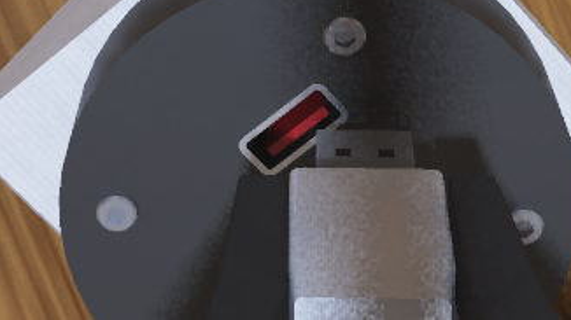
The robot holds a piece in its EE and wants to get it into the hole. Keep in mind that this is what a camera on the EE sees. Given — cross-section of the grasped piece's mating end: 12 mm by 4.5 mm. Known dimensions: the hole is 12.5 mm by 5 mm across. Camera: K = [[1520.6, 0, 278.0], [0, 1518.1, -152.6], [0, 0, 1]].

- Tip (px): (363, 144)

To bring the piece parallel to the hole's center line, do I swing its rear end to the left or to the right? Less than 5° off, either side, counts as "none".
none

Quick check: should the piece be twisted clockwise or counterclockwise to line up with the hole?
counterclockwise

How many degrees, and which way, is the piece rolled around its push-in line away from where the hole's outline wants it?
41° clockwise.

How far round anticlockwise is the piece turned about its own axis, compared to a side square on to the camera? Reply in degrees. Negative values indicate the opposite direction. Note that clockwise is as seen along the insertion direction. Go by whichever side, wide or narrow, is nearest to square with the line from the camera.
-4

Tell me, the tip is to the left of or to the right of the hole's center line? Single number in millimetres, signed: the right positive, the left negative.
8.8

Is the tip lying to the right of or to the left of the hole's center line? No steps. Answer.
Right
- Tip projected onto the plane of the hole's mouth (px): (361, 128)

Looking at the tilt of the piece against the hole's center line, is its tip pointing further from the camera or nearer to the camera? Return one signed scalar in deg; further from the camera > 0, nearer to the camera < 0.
-1

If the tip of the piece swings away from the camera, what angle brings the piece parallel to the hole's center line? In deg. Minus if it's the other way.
1
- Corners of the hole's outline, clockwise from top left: (244, 145), (317, 88), (342, 114), (269, 170)
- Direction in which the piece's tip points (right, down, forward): [0.03, -0.33, 0.94]
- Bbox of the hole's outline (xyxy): [244, 88, 342, 170]

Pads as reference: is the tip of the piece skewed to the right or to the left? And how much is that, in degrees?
1° right
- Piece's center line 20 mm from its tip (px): (367, 235)
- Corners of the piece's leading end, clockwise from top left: (315, 128), (411, 129), (410, 161), (315, 159)
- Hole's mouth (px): (293, 129)
